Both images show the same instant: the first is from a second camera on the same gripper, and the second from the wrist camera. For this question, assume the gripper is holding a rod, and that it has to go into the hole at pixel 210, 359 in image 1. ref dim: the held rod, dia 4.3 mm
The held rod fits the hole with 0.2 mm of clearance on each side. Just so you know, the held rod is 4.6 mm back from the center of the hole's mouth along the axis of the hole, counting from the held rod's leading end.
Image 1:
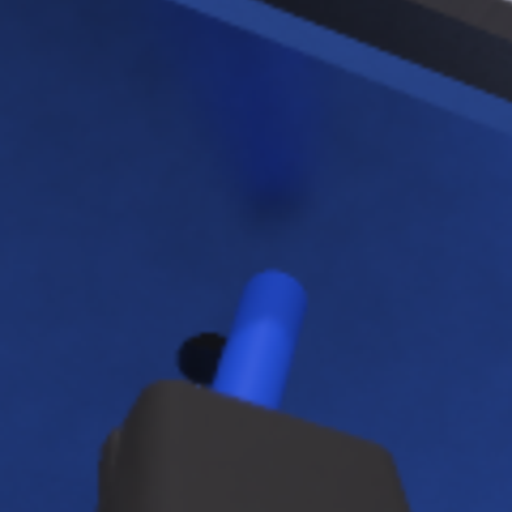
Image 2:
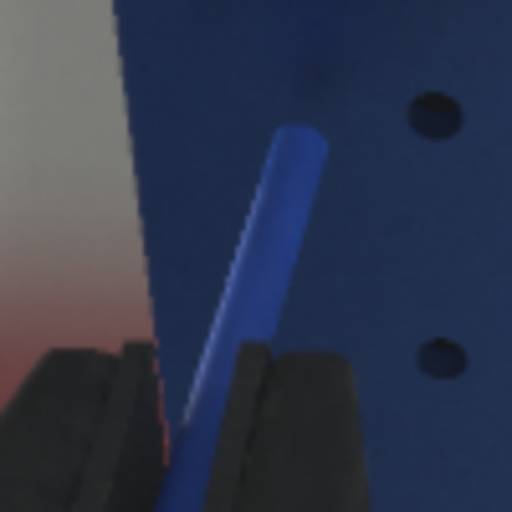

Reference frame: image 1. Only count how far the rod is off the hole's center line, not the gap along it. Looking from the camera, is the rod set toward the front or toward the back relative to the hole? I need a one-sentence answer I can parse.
It is set toward the front.
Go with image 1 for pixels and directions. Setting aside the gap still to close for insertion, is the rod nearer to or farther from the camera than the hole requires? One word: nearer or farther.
nearer
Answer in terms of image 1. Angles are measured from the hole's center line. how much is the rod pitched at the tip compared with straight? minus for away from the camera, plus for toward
-8.4°
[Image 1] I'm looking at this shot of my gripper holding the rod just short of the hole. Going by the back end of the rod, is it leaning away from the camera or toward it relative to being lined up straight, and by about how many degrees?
Toward the camera, 8.4°
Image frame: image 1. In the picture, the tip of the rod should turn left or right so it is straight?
left
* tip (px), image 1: [274, 298]
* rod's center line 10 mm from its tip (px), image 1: [250, 380]
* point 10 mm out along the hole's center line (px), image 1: [205, 461]
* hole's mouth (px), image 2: [434, 116]
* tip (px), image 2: [302, 142]
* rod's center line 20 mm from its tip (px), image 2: [240, 341]
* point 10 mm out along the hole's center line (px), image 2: [421, 189]
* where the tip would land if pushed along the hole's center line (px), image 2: [311, 109]
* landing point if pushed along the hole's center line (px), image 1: [275, 254]
